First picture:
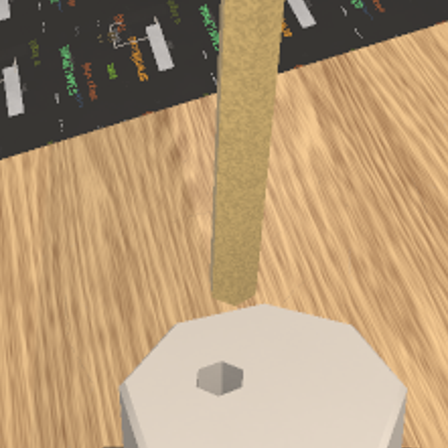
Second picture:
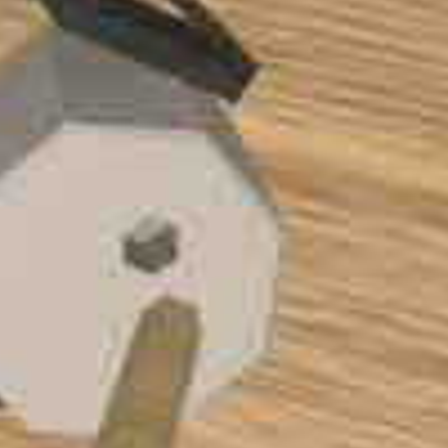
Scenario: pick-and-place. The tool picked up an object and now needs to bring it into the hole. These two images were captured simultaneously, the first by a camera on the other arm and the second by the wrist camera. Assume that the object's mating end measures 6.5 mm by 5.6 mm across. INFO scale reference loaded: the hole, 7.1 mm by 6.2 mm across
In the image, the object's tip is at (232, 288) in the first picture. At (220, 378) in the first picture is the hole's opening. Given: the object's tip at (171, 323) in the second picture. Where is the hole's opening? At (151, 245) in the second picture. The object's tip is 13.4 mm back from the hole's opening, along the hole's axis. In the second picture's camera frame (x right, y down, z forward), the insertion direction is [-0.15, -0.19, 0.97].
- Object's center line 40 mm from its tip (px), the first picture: (251, 13)
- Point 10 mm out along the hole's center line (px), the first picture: (219, 315)
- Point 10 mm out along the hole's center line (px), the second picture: (164, 288)
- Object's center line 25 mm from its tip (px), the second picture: (134, 446)
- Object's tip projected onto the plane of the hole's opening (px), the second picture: (153, 262)
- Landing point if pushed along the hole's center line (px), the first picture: (233, 372)
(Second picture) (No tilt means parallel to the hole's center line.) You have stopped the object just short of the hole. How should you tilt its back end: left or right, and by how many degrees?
Right, 13.9°
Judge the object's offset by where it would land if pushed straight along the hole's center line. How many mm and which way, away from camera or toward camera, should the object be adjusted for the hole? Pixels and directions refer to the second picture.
2.1 mm toward the camera.
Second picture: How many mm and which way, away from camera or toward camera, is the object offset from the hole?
2.1 mm away from the camera.
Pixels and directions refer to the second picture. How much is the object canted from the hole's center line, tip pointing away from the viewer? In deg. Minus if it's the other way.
8.8
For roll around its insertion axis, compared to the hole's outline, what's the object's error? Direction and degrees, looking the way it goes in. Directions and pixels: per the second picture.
Counterclockwise 9.4°
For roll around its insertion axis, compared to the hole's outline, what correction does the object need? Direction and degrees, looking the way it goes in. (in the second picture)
Clockwise 9.4°
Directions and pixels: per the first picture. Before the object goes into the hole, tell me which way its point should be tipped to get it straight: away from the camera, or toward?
Toward
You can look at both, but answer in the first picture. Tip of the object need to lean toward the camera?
Yes
